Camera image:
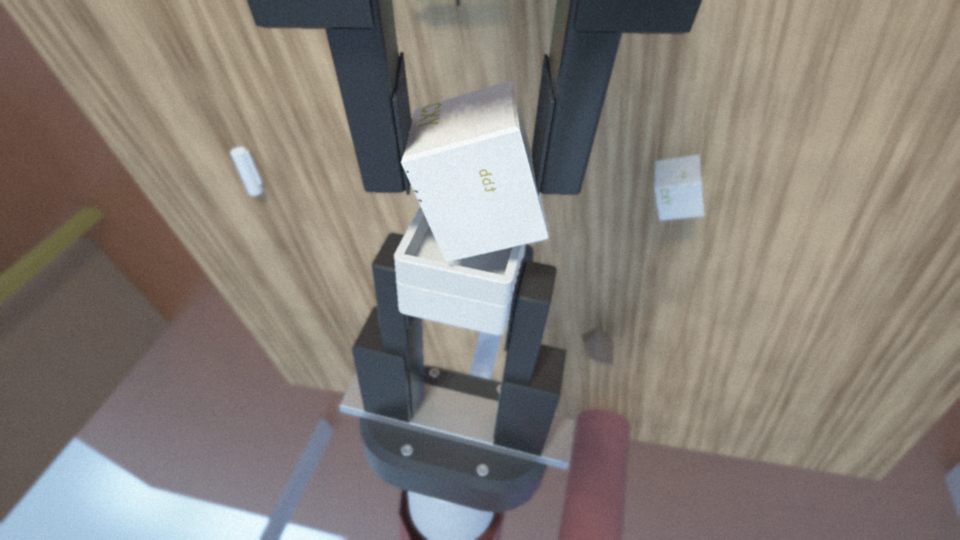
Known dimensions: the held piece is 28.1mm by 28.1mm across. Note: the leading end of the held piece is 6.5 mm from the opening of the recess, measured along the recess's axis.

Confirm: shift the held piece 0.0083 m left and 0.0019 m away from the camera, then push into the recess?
Not yet. Tilt the held piece's tail end 20.2° right and 3.1° towards the camera, pivoting on its leading end. Turn it 13.9° clockwise, as seen from its tail end. Then make that move, and guide it straight in.
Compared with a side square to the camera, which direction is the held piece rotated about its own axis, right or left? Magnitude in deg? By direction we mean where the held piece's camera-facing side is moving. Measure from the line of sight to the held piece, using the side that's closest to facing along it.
left, 9.6°
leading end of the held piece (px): (495, 221)
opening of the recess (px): (466, 231)
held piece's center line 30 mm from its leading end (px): (463, 127)
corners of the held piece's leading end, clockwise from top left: (453, 206), (537, 185), (545, 239), (449, 261)
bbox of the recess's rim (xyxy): [403, 194, 522, 275]
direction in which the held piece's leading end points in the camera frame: [0.29, 0.72, 0.63]
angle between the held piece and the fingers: 22.3°
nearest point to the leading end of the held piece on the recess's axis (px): (467, 214)
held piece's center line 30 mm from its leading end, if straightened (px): (505, 126)
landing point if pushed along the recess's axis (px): (493, 238)
